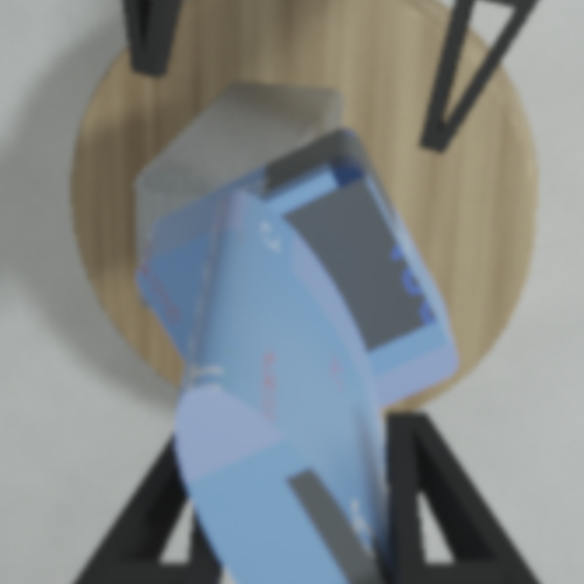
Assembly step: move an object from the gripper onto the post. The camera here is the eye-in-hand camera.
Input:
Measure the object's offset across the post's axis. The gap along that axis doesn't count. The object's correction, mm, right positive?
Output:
-15.3 mm
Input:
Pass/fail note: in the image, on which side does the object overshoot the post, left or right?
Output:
Right
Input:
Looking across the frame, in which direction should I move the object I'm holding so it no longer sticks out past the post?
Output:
To the left.
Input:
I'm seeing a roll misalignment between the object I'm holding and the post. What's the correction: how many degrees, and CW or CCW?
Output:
29° CW
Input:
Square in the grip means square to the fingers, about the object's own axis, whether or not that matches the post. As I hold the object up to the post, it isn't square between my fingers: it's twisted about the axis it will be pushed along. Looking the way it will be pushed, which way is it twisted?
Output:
Counterclockwise
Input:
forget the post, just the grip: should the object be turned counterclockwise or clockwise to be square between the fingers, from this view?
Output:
clockwise
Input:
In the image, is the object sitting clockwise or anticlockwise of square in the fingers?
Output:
anticlockwise
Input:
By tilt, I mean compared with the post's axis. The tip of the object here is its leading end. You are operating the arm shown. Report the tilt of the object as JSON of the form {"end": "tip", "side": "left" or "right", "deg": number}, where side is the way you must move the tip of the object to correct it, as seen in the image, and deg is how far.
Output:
{"end": "tip", "side": "right", "deg": 10}
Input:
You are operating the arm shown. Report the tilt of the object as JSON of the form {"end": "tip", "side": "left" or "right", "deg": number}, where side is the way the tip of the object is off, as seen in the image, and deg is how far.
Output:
{"end": "tip", "side": "left", "deg": 10}
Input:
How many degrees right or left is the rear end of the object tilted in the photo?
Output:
10° right.
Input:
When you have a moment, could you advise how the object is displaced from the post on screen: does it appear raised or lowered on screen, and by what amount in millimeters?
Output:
Raised, 5.3 mm
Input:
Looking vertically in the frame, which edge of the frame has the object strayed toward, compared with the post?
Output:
The top edge
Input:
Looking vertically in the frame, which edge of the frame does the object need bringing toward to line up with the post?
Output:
The bottom edge
